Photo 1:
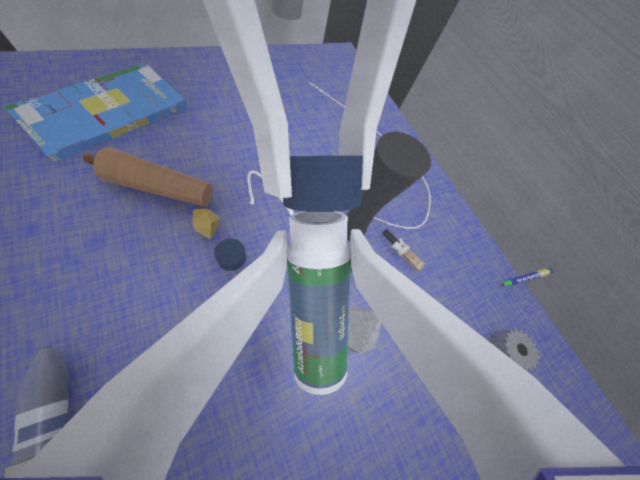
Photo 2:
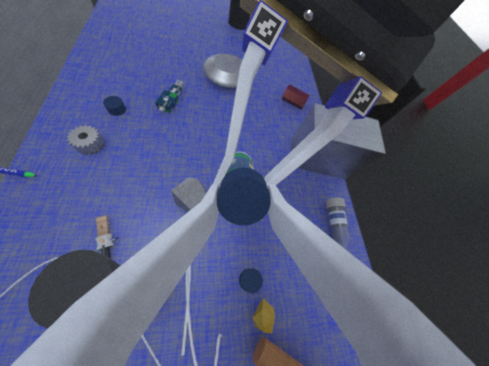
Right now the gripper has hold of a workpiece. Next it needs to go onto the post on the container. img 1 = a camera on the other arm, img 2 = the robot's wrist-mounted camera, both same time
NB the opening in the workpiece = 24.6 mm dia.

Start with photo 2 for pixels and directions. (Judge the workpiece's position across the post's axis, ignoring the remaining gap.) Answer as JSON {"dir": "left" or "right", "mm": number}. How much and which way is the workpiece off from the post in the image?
{"dir": "right", "mm": 4}
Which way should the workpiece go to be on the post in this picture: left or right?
left
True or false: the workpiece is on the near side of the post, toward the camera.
True
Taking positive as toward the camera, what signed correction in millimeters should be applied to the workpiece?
-11 mm
